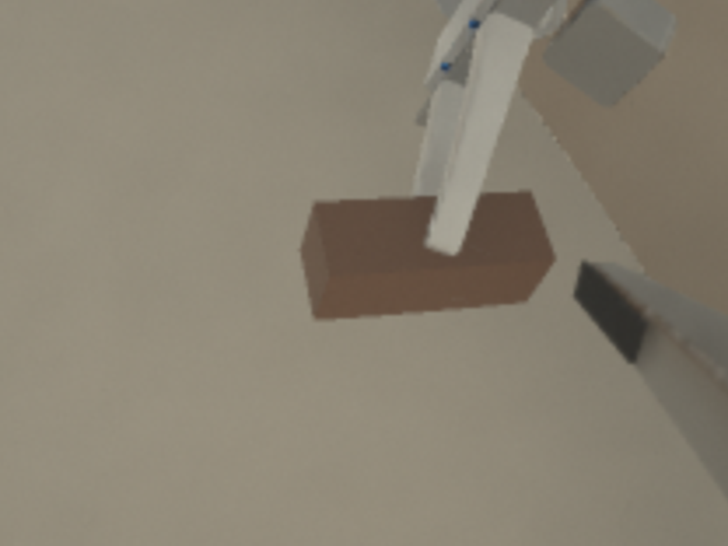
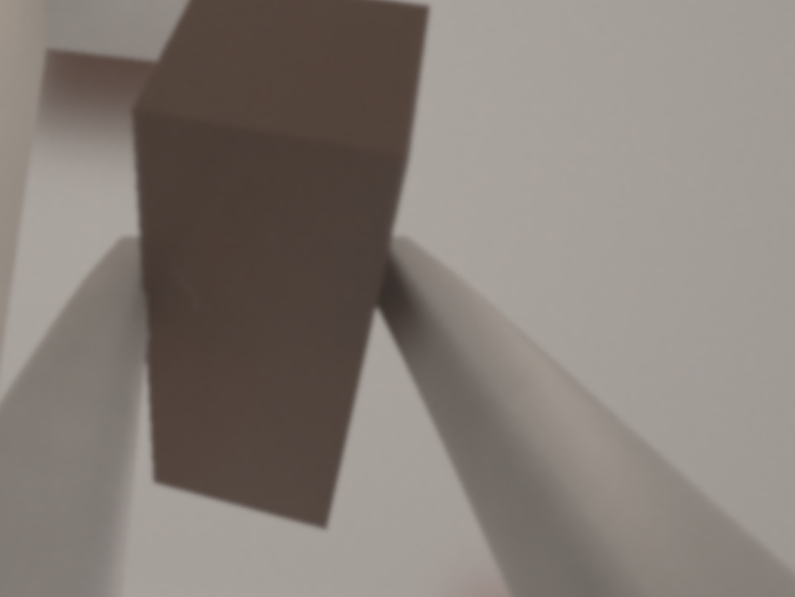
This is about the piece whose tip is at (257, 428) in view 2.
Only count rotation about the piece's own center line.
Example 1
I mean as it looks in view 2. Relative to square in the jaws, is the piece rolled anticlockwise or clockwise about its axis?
clockwise

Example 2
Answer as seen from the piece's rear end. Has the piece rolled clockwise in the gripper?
yes

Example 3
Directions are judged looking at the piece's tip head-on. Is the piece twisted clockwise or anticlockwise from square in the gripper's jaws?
anticlockwise

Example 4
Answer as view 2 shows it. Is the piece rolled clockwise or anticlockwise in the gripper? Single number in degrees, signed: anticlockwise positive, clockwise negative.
-16
